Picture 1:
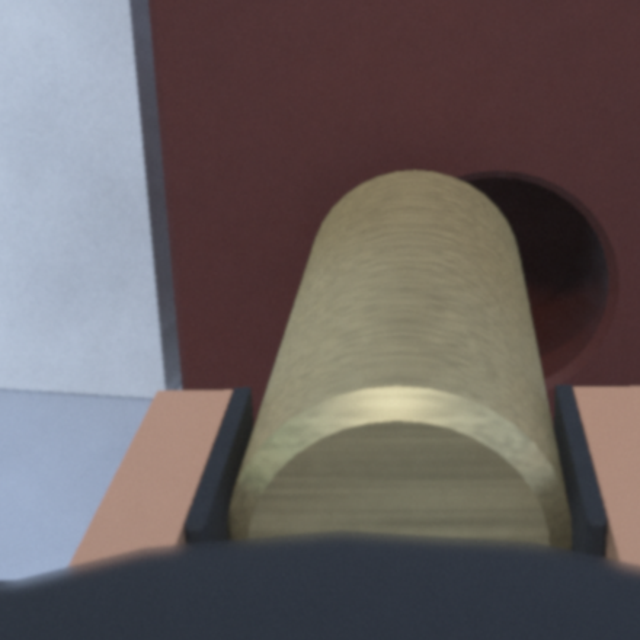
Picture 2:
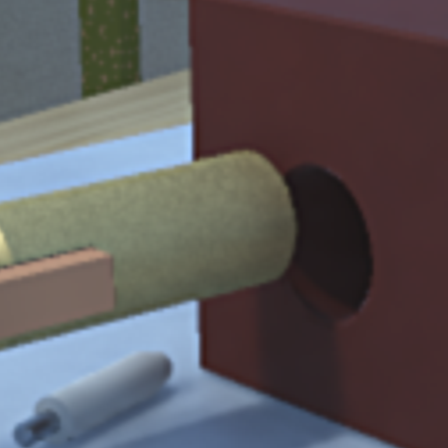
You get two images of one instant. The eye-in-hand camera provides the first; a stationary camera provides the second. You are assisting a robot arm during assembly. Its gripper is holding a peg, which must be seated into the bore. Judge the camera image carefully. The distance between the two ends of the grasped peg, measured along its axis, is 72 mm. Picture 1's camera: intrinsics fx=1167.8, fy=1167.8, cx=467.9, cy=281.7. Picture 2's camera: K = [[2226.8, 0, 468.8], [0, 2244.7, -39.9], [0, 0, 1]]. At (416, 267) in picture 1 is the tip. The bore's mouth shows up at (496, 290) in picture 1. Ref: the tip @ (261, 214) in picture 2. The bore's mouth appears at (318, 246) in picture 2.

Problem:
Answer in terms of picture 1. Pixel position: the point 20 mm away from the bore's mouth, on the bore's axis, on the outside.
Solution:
(504, 343)
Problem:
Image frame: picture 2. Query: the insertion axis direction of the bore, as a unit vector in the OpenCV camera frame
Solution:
[0.73, -0.11, 0.67]
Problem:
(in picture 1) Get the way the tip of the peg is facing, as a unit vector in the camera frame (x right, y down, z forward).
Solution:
[-0.02, -0.34, 0.94]
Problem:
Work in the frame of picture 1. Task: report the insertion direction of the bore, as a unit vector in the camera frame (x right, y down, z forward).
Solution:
[-0.03, -0.34, 0.94]
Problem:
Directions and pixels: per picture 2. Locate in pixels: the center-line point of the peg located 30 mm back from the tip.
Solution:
(147, 241)
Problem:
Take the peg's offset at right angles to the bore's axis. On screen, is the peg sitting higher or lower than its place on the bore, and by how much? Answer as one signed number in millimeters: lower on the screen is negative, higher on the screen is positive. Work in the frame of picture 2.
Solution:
+9.6 mm
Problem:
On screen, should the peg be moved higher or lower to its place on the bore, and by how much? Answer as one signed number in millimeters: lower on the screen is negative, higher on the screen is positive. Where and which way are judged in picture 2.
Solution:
-9.6 mm
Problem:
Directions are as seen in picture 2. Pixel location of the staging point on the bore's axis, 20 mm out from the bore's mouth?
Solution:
(245, 264)
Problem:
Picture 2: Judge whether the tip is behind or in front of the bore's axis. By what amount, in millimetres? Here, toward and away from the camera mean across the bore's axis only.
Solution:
Behind, 9.0 mm
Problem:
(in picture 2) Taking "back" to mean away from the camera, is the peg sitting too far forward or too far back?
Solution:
too far back
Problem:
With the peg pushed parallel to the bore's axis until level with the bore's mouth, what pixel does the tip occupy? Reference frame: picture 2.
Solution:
(285, 209)
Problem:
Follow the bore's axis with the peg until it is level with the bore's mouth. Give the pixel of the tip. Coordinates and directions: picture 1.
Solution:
(416, 252)
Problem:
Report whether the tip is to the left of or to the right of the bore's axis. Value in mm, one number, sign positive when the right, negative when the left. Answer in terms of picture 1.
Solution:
-11.3
